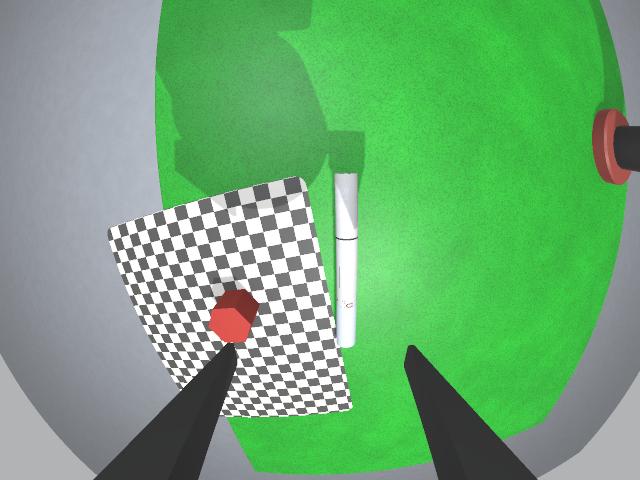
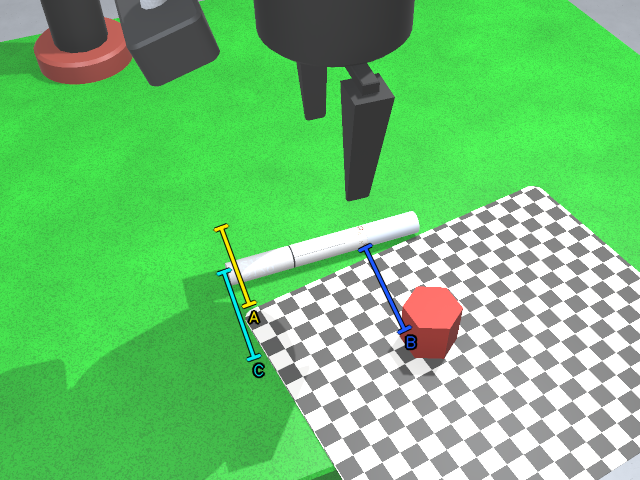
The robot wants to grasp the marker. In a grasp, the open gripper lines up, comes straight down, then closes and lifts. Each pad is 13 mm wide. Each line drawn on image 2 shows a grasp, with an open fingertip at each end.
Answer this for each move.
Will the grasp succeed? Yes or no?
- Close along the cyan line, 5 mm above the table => No
